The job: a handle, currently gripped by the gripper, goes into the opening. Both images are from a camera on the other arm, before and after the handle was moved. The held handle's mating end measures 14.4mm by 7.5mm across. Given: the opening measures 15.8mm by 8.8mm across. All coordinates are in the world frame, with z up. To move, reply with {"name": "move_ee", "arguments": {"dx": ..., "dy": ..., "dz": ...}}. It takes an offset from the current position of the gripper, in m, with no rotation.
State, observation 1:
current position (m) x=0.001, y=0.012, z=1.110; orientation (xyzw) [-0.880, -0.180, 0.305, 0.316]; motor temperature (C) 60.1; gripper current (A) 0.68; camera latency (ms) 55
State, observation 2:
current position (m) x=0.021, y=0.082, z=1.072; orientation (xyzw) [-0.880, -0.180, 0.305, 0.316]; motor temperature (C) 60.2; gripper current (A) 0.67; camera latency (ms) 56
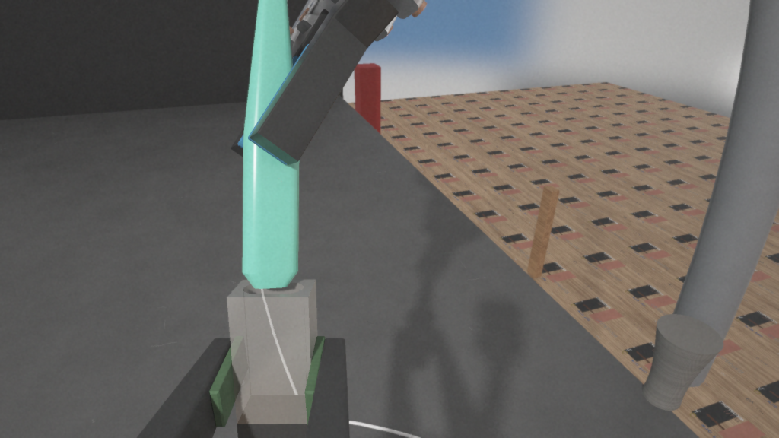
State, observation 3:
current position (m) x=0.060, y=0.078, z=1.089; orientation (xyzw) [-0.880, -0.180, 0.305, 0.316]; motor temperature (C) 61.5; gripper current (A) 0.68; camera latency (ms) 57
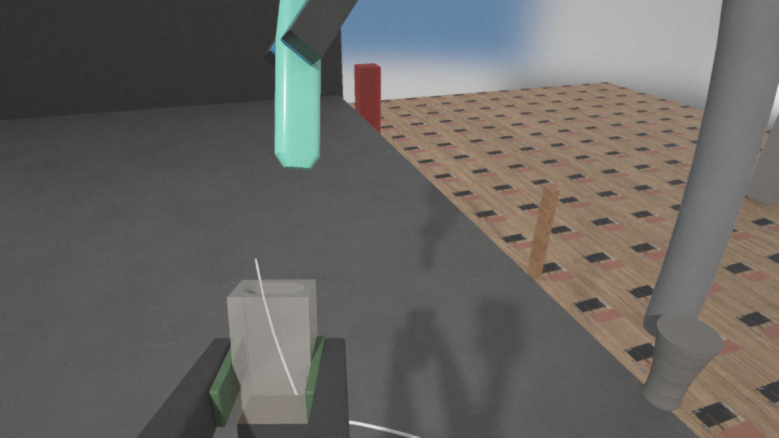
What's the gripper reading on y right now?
0.078
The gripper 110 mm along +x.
{"name": "move_ee", "arguments": {"dx": 0.110, "dy": 0.000, "dz": 0.000}}
